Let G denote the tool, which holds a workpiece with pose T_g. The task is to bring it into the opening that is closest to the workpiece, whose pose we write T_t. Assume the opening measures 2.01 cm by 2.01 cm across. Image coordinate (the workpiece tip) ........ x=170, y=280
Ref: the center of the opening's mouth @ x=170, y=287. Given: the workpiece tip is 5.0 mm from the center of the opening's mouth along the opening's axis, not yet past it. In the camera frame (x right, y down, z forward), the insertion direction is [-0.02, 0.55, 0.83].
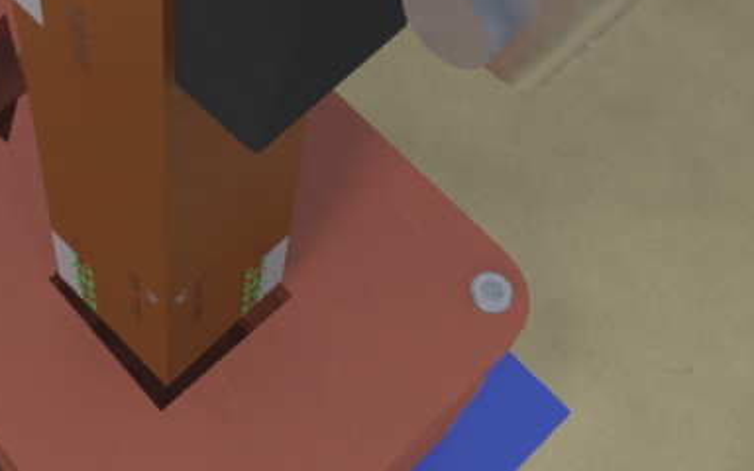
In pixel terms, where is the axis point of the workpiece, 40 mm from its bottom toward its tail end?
x=169, y=88
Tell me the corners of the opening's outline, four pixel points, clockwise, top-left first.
x=48, y=278, x=179, y=175, x=293, y=295, x=161, y=411
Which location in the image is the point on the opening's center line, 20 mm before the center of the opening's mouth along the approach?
x=171, y=217
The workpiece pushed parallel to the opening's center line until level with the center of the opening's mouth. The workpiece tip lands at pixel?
x=170, y=296
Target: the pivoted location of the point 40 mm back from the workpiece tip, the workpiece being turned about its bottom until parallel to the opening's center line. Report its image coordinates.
x=173, y=112
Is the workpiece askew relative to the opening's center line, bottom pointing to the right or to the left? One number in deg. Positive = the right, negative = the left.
+1
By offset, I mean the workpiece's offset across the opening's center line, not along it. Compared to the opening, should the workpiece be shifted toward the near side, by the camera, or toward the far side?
Toward the far side, 1.1 mm.
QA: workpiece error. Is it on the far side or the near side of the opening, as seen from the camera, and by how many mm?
Near side, 1.1 mm
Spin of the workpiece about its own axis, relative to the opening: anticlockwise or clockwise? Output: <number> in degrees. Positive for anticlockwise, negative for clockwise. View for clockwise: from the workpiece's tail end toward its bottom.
+2
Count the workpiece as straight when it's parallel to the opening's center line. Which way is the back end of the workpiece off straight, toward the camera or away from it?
Away from the camera, by 3°.
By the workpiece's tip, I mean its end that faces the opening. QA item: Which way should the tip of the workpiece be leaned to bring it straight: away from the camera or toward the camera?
The tip should be leaned 3° away from the camera.
